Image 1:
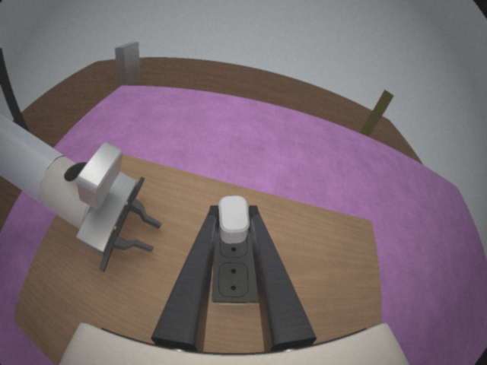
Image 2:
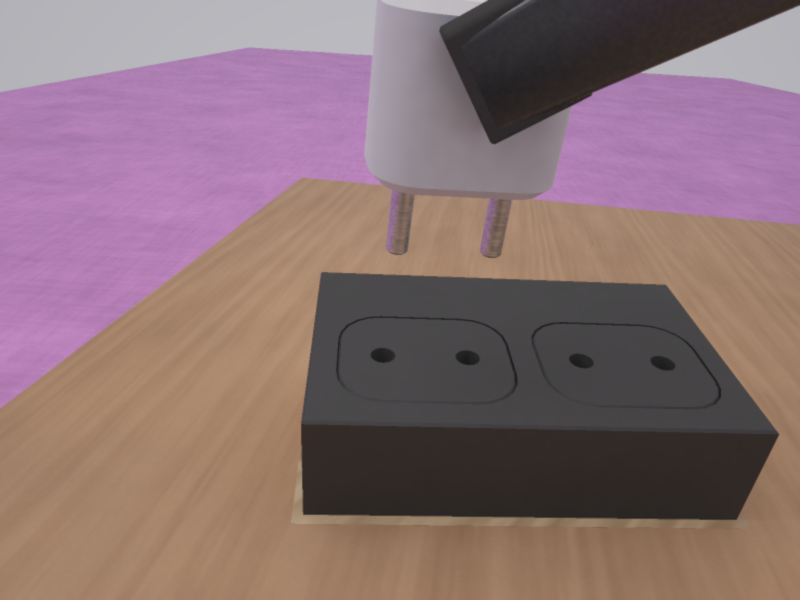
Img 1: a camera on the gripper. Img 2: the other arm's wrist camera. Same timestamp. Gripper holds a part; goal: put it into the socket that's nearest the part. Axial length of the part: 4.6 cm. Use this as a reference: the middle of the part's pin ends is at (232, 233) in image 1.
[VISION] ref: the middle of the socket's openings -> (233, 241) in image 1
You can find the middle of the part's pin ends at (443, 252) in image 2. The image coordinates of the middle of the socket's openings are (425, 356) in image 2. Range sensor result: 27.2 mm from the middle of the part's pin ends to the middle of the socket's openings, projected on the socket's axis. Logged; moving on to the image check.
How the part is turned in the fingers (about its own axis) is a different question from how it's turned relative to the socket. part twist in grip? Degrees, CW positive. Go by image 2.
-5°

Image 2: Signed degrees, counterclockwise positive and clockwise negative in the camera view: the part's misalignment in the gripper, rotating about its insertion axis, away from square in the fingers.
5°

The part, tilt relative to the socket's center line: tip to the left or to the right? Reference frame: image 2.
Left

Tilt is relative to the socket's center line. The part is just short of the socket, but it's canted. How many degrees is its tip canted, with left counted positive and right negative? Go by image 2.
+2°

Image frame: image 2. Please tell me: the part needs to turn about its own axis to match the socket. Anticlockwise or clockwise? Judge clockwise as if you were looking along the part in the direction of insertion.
Clockwise

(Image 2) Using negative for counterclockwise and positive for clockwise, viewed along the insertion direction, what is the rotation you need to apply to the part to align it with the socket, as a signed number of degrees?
+6°

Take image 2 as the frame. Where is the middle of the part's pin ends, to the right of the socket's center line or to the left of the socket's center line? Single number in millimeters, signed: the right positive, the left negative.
1.5

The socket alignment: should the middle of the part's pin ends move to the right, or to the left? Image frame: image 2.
Left

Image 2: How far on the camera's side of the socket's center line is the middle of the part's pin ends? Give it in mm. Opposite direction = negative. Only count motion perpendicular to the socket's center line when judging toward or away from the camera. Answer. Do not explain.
2.0

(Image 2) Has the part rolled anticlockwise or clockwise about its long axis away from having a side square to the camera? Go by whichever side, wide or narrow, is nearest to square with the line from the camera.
Anticlockwise
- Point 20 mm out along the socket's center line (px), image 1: (234, 234)
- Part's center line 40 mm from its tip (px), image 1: (233, 215)
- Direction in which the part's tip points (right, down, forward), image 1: [-0.06, 0.60, 0.80]
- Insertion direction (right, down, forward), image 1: [-0.04, 0.63, 0.77]
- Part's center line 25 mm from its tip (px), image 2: (463, 127)
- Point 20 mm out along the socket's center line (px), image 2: (433, 278)
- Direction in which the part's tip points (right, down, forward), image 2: [-0.11, 0.86, 0.50]
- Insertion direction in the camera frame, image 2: [-0.06, 0.85, 0.53]
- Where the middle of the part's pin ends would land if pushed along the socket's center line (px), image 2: (431, 362)
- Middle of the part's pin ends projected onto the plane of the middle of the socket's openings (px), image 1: (231, 242)
